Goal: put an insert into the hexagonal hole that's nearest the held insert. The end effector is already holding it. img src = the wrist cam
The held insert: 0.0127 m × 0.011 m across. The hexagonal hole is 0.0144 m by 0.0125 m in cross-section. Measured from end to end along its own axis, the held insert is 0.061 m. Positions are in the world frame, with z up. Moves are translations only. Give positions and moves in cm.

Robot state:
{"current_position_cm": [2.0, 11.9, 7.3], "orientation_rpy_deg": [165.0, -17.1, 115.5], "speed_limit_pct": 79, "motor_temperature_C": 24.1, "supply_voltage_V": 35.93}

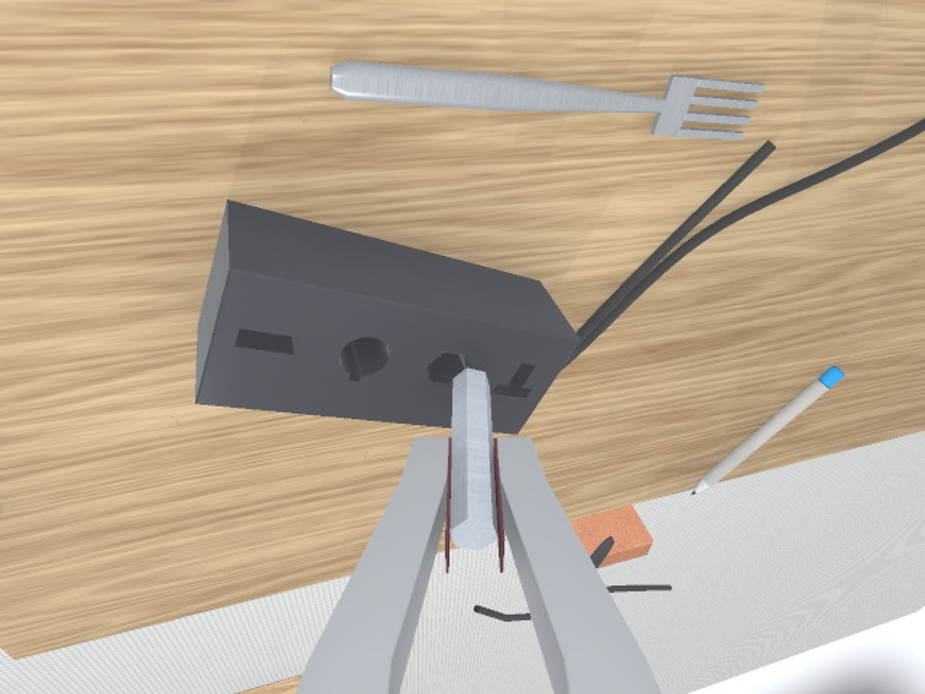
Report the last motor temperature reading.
24.1 C

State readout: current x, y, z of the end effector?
[2.0, 11.9, 7.3]

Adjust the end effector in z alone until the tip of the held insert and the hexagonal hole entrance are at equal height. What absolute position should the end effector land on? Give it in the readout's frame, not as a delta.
[2.0, 11.9, 6.9]

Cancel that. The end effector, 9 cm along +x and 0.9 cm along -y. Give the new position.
[11.0, 11.0, 7.3]
